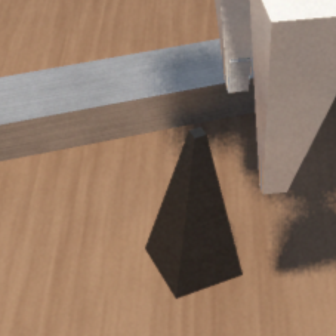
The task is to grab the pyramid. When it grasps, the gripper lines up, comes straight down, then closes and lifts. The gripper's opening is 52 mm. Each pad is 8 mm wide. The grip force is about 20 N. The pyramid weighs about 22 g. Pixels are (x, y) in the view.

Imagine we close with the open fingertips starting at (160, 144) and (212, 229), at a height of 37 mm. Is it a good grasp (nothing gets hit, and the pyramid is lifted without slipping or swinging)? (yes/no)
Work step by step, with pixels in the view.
Way in: clear.
The fingers overlap it by 32 mm from their tips.
Width at the pads: 15 mm
Once gripped, the pads press on it about 10° from head-on.
Weight: about 22 g
Center of mass: (194, 227), 1 mm horizontally from the middle of where it's gripped
The pads can hold that.
Answer: yes
